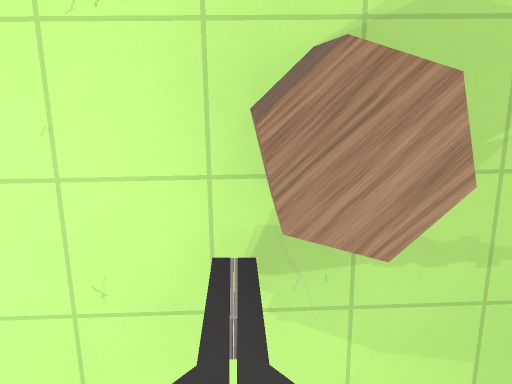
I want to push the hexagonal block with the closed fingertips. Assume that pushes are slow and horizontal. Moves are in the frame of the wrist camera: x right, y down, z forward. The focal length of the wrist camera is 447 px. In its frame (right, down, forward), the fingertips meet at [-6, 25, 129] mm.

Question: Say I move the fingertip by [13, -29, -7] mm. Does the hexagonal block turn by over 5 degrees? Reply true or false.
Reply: true

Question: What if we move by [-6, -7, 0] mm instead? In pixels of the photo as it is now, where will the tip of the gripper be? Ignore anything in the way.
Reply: [214, 254]
